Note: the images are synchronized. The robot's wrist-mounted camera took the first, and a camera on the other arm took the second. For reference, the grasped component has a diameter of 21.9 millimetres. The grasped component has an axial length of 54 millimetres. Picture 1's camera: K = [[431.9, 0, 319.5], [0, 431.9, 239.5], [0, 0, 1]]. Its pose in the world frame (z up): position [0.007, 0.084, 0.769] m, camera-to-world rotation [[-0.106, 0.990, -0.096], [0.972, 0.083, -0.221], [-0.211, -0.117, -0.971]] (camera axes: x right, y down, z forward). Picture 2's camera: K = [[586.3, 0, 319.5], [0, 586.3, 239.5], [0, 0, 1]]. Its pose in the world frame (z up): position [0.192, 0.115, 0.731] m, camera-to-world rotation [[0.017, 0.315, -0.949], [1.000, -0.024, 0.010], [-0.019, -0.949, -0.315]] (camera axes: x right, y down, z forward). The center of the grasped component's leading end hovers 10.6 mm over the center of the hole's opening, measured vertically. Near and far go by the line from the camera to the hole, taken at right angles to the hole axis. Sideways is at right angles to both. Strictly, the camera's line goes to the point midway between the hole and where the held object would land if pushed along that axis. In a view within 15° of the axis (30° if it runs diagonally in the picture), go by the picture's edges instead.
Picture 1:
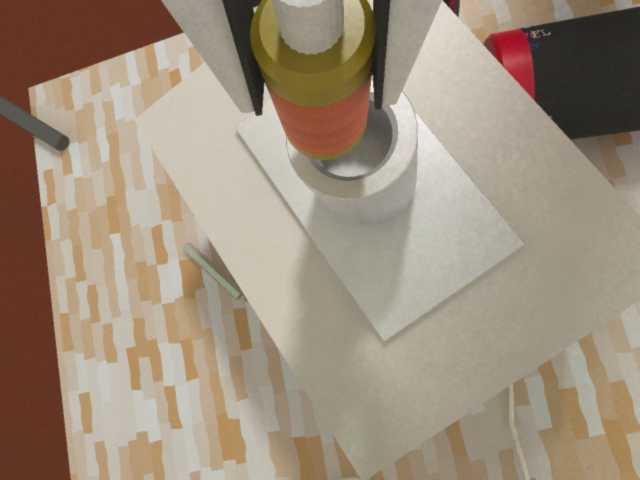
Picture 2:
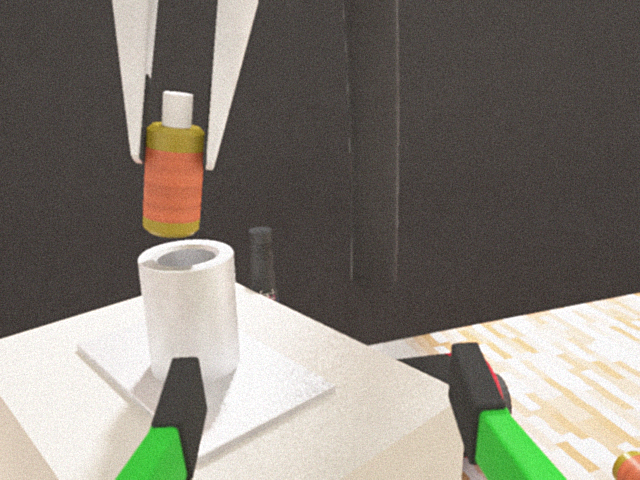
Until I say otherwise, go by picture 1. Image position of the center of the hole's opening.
(349, 134)
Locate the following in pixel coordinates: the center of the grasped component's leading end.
(325, 122)
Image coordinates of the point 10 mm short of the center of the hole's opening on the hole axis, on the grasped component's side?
(344, 120)
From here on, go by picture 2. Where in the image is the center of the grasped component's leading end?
(170, 230)
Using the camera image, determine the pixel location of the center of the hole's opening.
(186, 254)
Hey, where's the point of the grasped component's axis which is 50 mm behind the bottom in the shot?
(177, 105)
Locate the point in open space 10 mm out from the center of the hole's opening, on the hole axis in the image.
(183, 231)
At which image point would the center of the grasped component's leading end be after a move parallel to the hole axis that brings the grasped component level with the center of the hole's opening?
(173, 255)
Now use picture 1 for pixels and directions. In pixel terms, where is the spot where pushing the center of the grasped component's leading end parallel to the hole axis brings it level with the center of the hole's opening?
(332, 136)
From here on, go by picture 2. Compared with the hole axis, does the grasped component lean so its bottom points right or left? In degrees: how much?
Left, 8 degrees
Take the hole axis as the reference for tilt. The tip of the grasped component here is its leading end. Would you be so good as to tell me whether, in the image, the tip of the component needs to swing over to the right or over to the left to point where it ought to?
It needs to swing 8° over to the right.
